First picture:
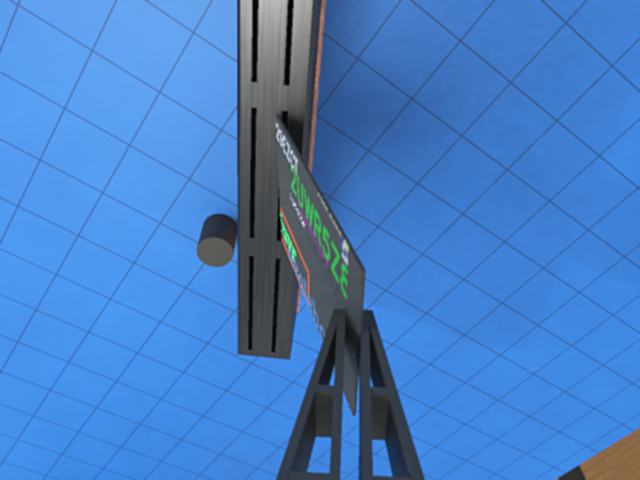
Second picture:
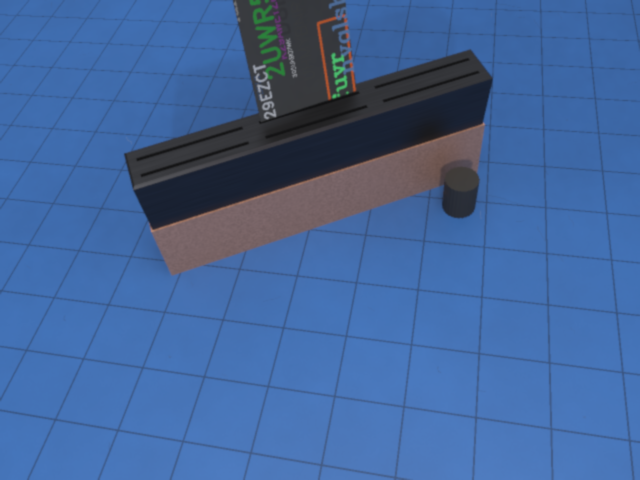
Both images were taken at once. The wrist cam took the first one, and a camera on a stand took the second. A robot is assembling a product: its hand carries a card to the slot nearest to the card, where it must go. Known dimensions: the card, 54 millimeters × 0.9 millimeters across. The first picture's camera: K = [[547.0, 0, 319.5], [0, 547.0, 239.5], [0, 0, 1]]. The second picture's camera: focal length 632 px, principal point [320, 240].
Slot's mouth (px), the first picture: [281, 180]
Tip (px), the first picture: [280, 182]
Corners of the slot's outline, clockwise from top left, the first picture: [282, 111], [288, 111], [281, 240], [276, 240]
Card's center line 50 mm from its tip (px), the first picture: [318, 264]
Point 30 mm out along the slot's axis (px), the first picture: [271, 224]
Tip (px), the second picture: [309, 105]
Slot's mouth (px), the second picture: [309, 107]
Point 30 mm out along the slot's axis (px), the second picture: [305, 62]
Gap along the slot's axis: 1.6 mm
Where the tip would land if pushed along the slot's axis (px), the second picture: [309, 108]
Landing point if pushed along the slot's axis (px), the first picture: [280, 180]
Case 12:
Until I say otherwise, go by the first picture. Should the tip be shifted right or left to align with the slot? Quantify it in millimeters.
Right, 0.5 mm
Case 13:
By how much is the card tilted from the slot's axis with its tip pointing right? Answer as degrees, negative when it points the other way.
-20
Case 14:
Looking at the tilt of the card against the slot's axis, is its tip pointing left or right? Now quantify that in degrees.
Left, 20 deg
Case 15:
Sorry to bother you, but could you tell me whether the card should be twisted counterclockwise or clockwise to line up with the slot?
Clockwise
